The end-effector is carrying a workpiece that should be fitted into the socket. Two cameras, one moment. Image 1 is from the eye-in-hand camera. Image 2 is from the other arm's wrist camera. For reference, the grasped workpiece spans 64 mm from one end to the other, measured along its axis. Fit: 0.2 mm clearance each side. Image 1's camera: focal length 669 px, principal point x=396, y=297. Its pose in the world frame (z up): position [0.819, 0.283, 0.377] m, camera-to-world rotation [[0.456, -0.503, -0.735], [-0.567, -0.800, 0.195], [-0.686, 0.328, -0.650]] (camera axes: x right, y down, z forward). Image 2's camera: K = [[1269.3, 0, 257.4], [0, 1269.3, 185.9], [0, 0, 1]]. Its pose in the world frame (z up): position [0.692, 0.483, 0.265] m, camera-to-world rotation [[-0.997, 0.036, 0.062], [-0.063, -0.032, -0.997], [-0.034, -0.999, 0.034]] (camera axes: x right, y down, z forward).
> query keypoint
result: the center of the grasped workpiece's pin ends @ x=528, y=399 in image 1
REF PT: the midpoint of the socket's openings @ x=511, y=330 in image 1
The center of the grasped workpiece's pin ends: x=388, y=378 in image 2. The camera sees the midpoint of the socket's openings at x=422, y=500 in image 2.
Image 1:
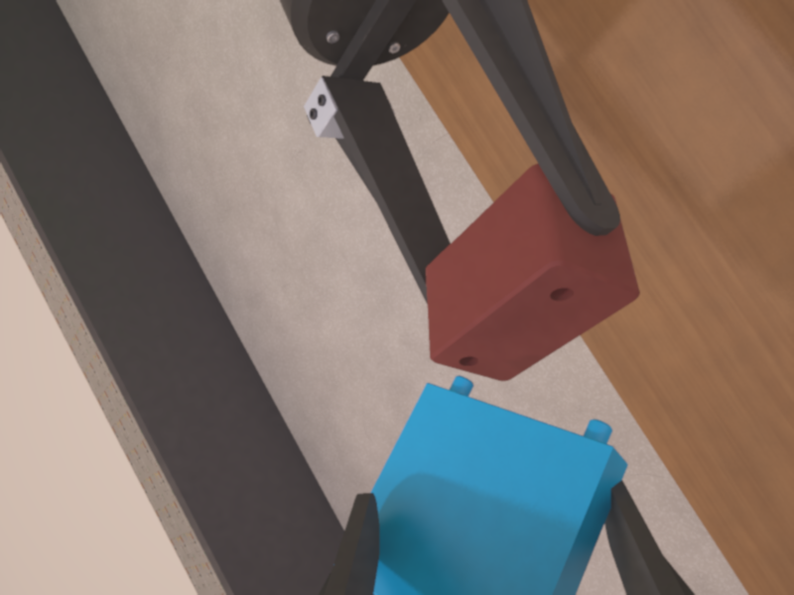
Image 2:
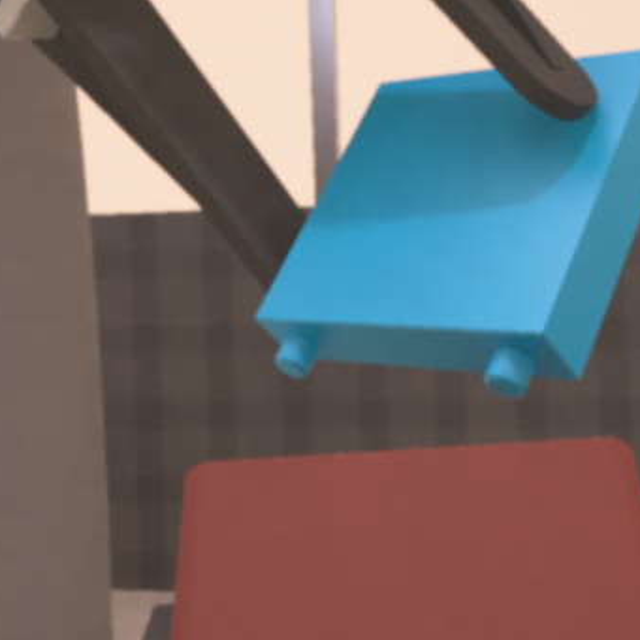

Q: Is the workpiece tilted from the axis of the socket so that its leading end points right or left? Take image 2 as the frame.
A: left
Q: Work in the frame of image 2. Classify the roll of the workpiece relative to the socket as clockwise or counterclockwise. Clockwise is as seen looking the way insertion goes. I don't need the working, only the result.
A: clockwise
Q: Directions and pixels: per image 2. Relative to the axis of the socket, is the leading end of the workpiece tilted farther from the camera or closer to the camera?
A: farther
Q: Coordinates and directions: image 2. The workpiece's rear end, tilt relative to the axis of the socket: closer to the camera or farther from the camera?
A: closer
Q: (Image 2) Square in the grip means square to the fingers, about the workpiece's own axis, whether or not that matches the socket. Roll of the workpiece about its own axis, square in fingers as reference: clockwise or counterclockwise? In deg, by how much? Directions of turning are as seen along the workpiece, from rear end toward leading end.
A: counterclockwise, 28°
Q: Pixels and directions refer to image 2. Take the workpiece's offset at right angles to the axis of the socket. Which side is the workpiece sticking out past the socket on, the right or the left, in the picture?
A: left
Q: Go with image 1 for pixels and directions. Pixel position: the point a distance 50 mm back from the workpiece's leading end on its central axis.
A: x=449, y=570
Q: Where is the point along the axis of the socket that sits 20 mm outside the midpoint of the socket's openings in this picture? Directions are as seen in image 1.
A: x=519, y=390
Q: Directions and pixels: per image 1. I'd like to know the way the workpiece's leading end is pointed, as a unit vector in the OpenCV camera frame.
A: [0.46, -0.84, 0.27]
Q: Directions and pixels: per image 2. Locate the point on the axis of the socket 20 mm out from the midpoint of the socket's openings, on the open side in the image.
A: x=412, y=400
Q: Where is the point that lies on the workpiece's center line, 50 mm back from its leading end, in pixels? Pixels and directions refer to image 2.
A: x=495, y=145
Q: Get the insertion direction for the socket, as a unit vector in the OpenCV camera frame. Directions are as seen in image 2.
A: [-0.03, 0.60, -0.80]
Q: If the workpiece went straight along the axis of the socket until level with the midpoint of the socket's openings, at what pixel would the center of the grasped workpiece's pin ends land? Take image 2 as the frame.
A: x=397, y=499
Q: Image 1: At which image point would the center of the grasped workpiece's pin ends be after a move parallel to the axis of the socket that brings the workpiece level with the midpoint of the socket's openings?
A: x=518, y=324
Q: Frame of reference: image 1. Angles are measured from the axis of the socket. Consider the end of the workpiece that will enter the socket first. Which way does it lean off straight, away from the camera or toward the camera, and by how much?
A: Toward the camera, 9°
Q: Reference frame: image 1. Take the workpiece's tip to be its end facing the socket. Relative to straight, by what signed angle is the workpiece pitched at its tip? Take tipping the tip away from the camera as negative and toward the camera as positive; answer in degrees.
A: +9°
